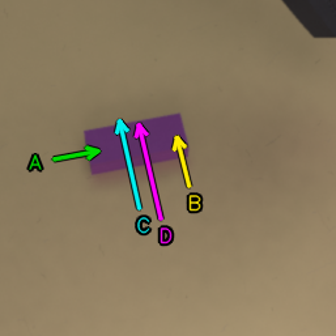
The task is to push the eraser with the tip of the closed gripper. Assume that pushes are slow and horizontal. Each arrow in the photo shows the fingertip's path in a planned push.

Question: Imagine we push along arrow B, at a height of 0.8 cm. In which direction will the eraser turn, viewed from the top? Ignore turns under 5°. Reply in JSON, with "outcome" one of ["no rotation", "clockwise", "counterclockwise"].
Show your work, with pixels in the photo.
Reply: The push goes from (189, 186) to (177, 137).
In the photo, it goes mostly up.
The center of mass is at (136, 143).
The push's line passes right of the center of mass.
Pushing up, right of the center of mass, turns it counterclockwise.
Answer: {"outcome": "counterclockwise"}
